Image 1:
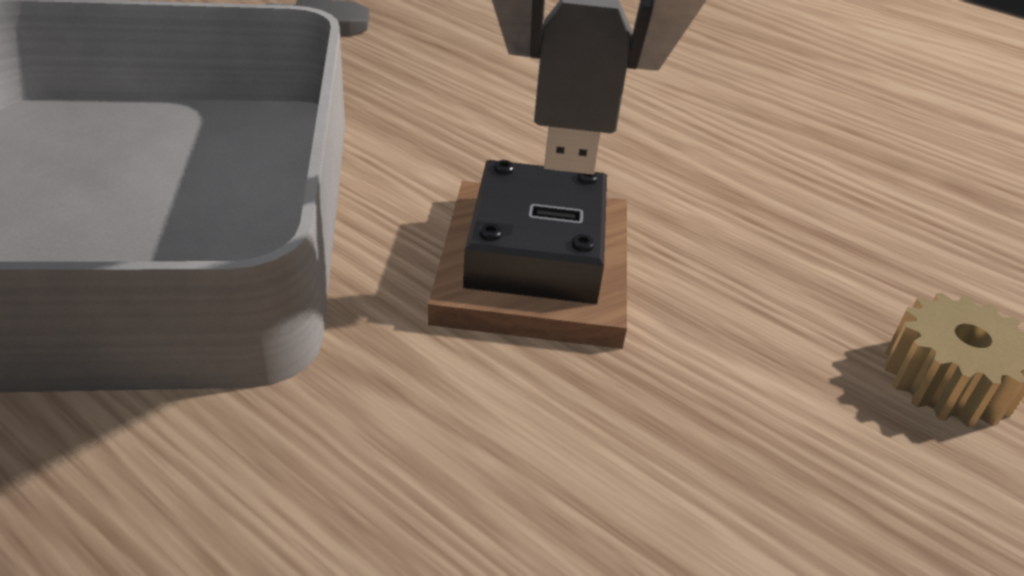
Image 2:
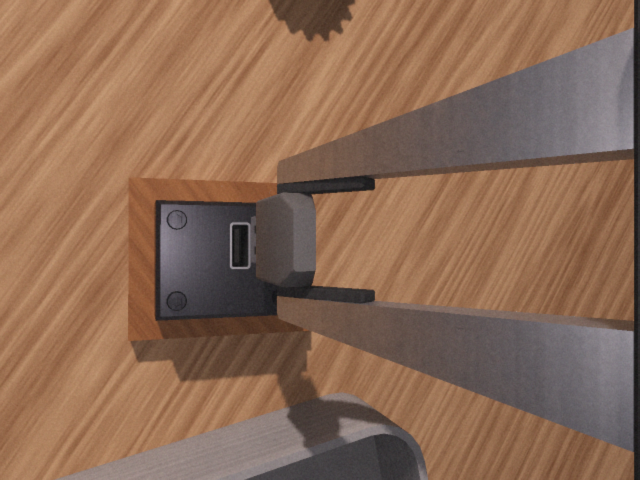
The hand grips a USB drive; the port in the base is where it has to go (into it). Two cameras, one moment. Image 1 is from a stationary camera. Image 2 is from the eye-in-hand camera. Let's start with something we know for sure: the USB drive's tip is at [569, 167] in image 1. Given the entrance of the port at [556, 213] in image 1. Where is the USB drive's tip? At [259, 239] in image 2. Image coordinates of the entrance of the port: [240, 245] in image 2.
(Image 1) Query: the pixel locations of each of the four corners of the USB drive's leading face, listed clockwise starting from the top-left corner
[544, 159], [594, 165], [594, 175], [543, 169]

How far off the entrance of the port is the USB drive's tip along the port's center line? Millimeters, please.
15.2 mm

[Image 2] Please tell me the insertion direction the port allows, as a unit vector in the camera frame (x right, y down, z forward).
[-0.33, 0.00, 0.95]

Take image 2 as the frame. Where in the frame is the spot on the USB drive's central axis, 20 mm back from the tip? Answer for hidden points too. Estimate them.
[278, 239]

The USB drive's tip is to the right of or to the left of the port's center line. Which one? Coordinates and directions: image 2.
Right

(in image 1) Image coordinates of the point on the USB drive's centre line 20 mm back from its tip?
[579, 90]

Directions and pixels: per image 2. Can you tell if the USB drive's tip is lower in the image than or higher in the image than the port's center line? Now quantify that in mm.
Higher, 1.7 mm

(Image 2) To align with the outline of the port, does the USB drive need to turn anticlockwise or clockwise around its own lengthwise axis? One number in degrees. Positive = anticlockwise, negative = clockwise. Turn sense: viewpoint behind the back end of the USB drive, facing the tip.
-0.2

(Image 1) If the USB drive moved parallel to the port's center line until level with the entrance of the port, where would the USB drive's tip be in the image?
[562, 219]

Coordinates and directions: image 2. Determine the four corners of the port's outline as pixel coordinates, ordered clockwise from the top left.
[232, 224], [248, 224], [248, 266], [232, 267]

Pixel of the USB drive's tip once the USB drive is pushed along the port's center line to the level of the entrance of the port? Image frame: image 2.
[247, 239]

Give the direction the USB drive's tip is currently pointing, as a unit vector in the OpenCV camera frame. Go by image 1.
[-0.07, 0.76, 0.64]

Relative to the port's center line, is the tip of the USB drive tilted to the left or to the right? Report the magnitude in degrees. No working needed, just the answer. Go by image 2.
0.0 degrees

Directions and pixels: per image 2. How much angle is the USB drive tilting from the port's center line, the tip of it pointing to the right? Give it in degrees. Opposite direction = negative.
0.0

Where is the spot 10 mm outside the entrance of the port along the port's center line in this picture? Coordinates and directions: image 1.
[560, 179]
